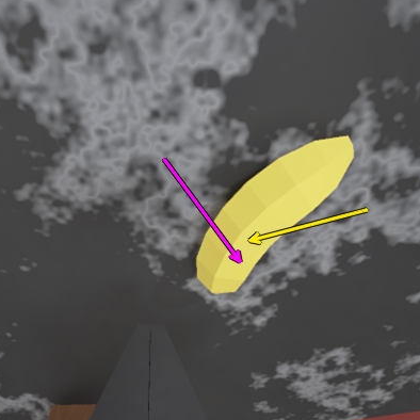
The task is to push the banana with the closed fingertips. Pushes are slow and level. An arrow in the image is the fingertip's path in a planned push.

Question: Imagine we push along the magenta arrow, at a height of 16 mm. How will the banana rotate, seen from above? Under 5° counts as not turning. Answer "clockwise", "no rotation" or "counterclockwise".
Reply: counterclockwise
